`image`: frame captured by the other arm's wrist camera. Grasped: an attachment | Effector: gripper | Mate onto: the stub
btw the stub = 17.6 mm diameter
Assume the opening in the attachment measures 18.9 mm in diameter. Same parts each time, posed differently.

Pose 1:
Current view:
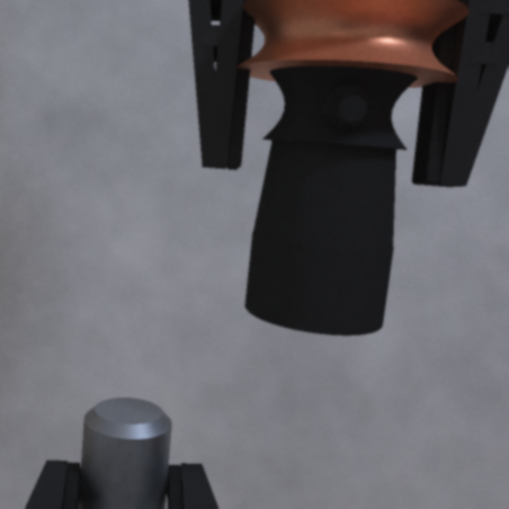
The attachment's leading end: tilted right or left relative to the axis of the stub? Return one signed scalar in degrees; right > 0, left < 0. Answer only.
-0.6

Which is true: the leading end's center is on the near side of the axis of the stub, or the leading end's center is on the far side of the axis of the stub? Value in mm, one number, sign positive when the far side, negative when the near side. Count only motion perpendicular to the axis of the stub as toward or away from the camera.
-3.4
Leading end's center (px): (311, 315)
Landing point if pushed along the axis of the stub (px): (299, 438)

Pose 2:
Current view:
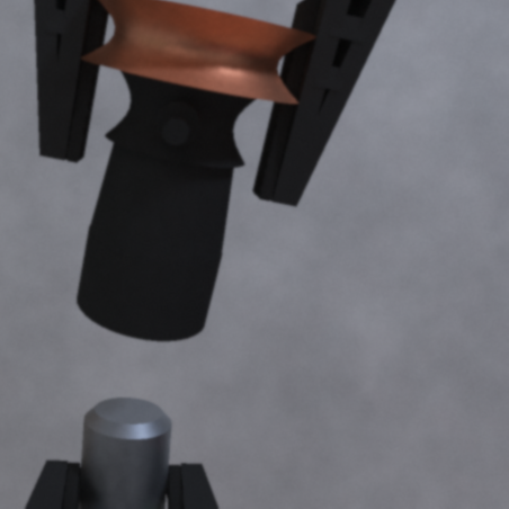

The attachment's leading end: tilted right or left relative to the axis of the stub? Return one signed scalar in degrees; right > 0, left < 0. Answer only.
-7.1

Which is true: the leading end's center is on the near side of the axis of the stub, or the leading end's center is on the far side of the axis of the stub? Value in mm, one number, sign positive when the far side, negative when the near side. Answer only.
-5.1
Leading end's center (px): (141, 309)
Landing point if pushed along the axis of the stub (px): (133, 420)

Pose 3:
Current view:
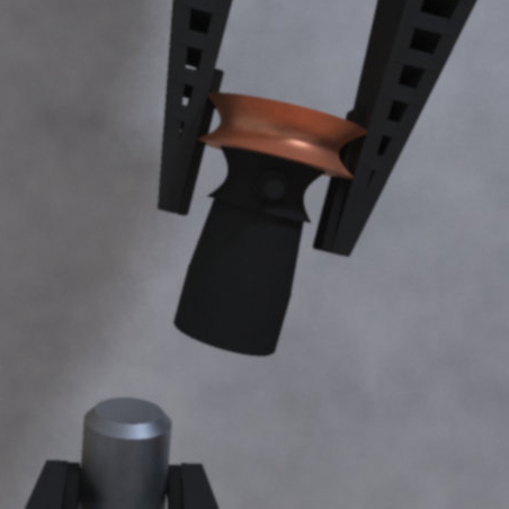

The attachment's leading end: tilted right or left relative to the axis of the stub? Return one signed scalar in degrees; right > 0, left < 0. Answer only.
-10.1

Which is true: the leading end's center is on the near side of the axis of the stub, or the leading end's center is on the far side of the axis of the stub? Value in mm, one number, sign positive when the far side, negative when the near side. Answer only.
24.5
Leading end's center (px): (223, 336)
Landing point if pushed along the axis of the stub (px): (219, 378)
